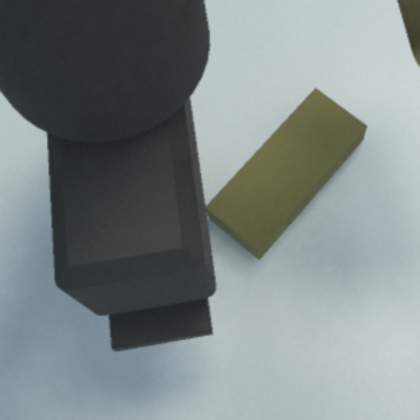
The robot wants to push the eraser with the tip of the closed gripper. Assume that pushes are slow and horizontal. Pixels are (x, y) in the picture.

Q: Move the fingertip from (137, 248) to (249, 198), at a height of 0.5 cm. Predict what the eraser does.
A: It slides along with almost no turn.
